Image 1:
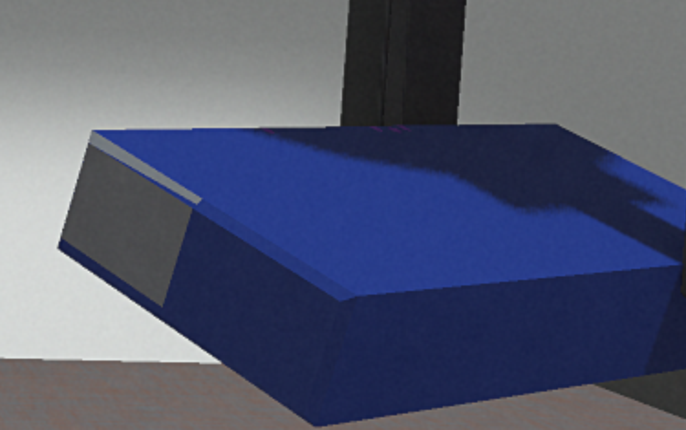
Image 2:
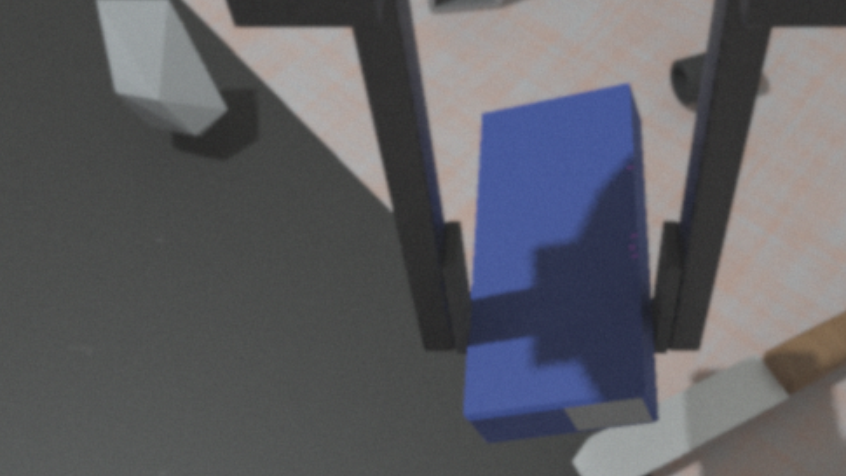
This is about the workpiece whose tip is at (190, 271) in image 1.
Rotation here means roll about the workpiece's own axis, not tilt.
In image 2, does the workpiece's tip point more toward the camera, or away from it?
Away
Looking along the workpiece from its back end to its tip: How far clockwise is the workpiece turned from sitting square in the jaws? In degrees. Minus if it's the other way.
-16
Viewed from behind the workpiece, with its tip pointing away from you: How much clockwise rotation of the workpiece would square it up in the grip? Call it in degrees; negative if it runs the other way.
16
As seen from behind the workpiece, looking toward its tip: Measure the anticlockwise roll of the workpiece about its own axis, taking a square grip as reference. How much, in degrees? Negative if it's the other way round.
16
